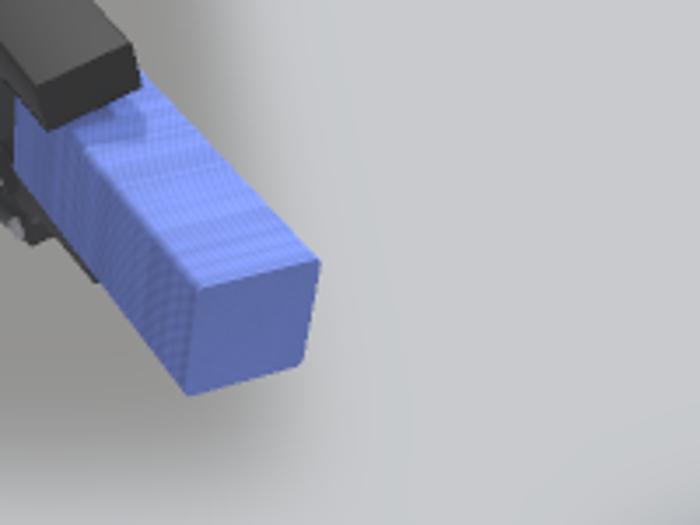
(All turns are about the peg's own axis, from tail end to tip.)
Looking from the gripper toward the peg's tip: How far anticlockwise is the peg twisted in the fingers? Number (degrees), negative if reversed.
17

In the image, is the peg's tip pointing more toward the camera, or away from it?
toward

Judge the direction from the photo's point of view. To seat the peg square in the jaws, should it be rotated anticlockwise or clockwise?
anticlockwise
